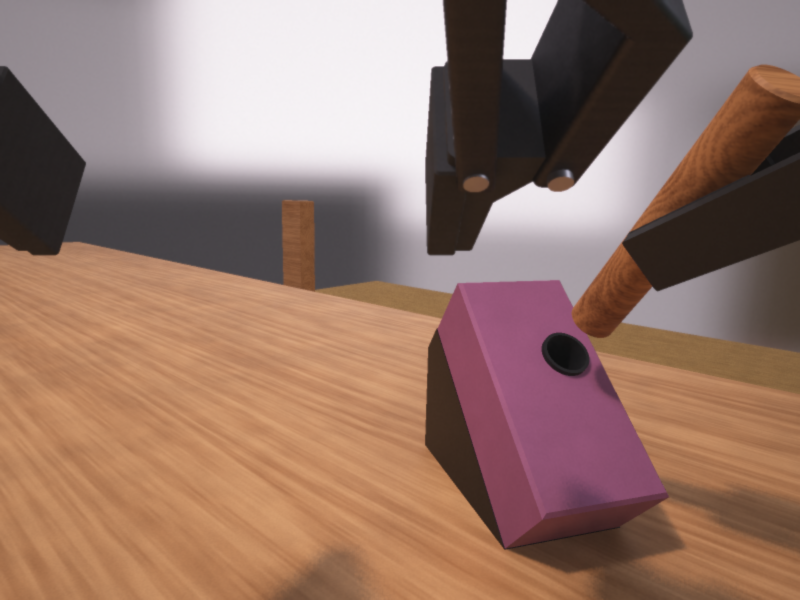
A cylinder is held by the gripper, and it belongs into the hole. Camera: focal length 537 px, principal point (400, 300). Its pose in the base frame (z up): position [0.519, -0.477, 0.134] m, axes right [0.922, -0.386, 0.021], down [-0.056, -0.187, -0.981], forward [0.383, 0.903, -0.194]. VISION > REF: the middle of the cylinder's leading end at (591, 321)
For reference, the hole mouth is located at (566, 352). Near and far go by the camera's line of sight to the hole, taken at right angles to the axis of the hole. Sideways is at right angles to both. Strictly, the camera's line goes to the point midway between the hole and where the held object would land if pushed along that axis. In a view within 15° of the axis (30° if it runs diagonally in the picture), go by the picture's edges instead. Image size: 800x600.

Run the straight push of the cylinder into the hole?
Yes. It's lined up and straight, so guide it straight in.
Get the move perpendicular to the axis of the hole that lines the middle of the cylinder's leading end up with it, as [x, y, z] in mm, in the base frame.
[0.0, 0.0, 0.0]
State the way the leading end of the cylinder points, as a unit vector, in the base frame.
[0.06, 0.65, -0.76]
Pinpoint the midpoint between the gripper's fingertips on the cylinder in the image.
(653, 243)
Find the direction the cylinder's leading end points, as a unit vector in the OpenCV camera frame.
[-0.21, 0.62, 0.76]
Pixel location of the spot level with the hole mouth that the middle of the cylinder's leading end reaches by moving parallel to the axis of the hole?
(566, 352)
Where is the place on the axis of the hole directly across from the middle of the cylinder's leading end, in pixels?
(591, 321)
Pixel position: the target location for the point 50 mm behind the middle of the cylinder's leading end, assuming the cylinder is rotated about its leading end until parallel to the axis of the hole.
(665, 228)
